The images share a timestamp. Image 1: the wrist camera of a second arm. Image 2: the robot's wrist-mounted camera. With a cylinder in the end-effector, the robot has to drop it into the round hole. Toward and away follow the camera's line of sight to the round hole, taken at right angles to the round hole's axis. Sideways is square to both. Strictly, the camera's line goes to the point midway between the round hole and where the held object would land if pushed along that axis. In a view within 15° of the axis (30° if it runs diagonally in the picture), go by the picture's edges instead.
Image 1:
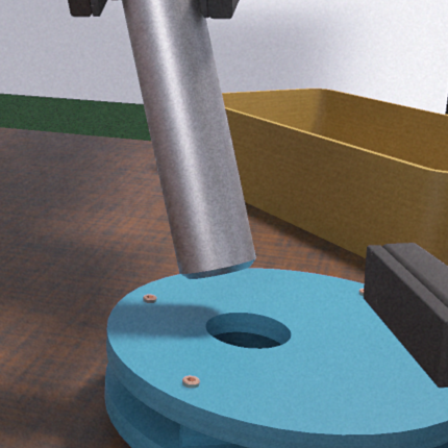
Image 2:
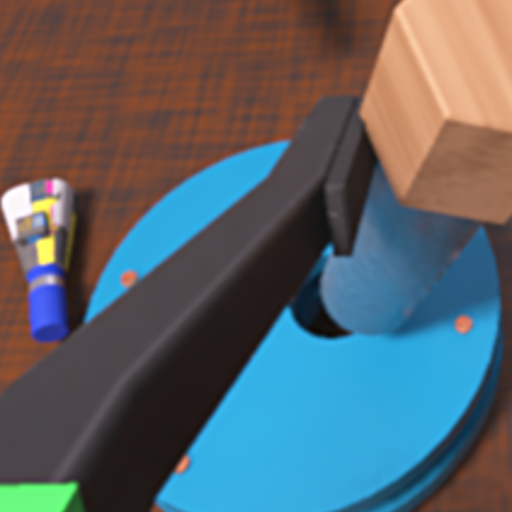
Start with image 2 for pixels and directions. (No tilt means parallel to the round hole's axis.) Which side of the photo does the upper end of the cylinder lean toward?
The right.

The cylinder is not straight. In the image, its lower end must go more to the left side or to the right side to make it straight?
right

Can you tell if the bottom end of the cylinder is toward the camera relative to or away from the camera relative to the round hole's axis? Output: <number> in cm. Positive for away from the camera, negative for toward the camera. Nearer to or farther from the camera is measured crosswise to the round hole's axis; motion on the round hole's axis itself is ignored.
-0.95

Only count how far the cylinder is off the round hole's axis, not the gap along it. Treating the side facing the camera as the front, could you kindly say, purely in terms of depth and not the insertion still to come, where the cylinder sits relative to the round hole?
In front of it

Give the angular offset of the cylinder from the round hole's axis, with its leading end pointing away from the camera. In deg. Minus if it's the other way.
19

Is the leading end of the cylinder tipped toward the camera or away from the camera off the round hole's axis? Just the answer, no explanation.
away
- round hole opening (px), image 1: (248, 329)
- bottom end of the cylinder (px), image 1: (218, 272)
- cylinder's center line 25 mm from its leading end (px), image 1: (200, 184)
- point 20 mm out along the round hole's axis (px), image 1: (254, 261)
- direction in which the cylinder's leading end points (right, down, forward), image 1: [0.21, 0.98, 0.03]
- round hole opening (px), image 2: (336, 294)
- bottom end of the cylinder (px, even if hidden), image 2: (369, 289)
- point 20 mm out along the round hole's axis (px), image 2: (320, 250)
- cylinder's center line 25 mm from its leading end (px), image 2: (389, 254)
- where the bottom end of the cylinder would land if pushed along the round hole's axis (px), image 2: (377, 316)
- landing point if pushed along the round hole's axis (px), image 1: (215, 315)

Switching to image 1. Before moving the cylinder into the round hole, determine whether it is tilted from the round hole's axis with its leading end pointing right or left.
right
